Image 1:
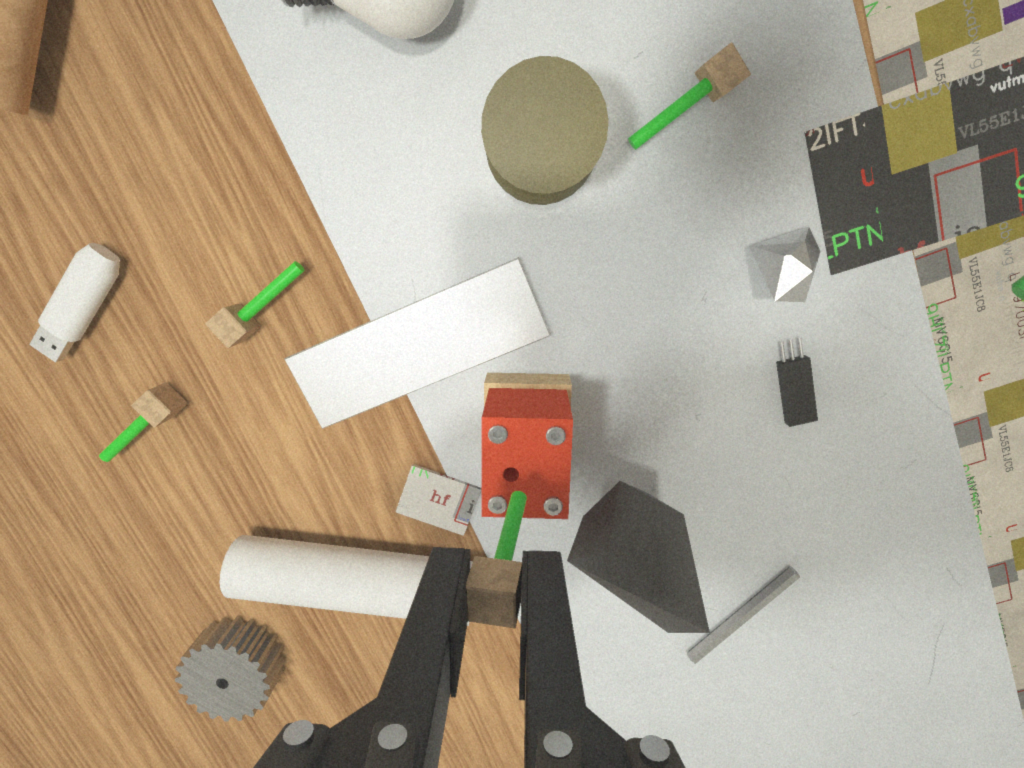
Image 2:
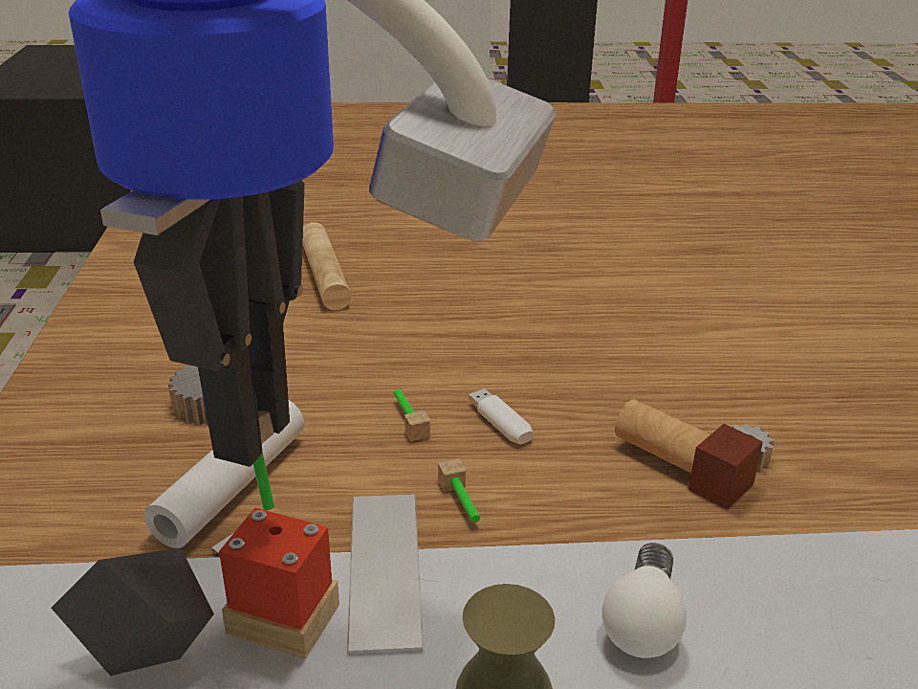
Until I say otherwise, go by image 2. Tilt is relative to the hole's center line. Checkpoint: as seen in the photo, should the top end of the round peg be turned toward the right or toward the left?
right
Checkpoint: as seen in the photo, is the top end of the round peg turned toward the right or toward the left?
left
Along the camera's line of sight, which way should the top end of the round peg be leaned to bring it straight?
Toward the camera
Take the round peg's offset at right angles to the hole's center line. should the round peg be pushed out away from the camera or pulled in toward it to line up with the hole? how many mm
pushed out away from the camera, 2.4 mm
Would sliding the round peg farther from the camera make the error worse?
No
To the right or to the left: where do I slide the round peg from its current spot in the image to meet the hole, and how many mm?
To the right, 1.7 mm
